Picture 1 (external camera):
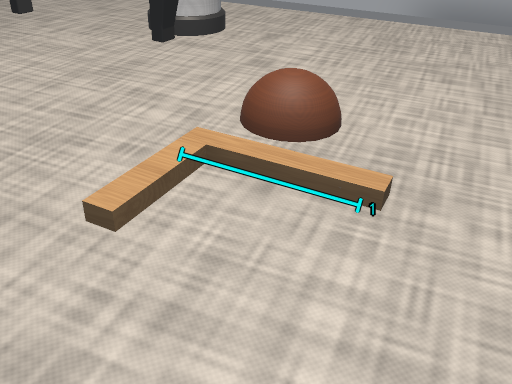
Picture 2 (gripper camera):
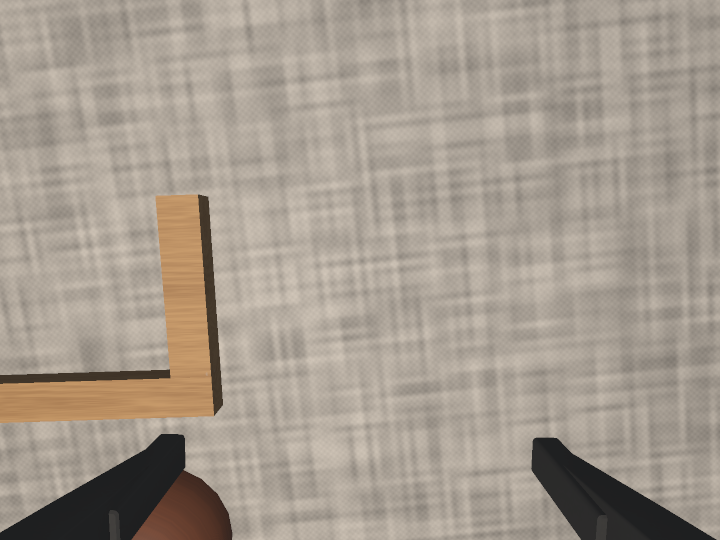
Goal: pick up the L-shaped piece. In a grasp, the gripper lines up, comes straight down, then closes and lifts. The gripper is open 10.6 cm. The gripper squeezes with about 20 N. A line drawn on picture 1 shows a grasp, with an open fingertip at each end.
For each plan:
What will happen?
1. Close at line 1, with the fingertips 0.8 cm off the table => A finger hits the L-shaped piece on the way in.
